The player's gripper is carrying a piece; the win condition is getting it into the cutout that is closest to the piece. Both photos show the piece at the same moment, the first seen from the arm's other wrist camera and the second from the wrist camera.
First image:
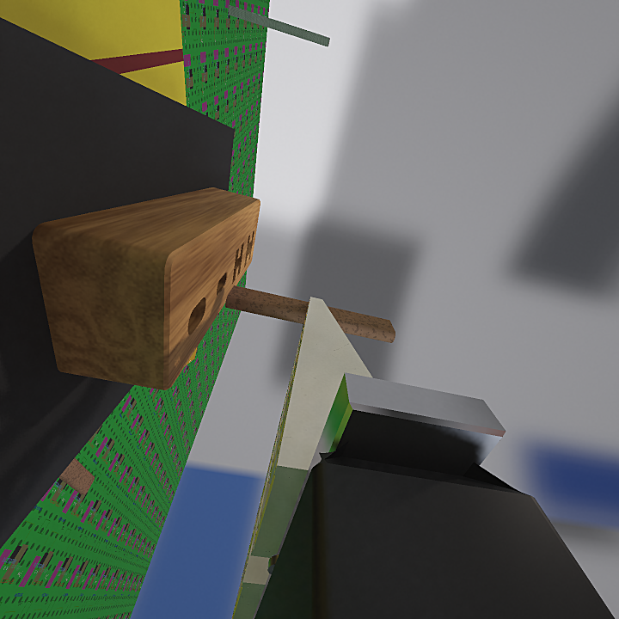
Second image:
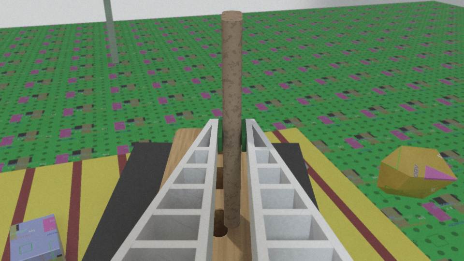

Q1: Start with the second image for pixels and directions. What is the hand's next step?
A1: Shift the piece 6.4 mm left and 0.9 mm away from the camera. Then push it straight in.
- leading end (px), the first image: [230, 296]
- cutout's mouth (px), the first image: [222, 283]
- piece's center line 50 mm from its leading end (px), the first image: [314, 314]
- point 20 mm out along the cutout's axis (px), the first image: [257, 291]
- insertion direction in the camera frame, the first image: [-0.97, -0.21, -0.11]
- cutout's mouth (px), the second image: [219, 222]
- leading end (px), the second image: [232, 214]
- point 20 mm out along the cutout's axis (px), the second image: [218, 190]
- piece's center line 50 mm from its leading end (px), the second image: [231, 125]
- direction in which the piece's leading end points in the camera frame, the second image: [0.00, 0.88, 0.47]
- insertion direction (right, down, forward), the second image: [0.00, 0.89, 0.47]
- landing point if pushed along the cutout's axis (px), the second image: [232, 223]
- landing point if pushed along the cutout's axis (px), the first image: [220, 294]
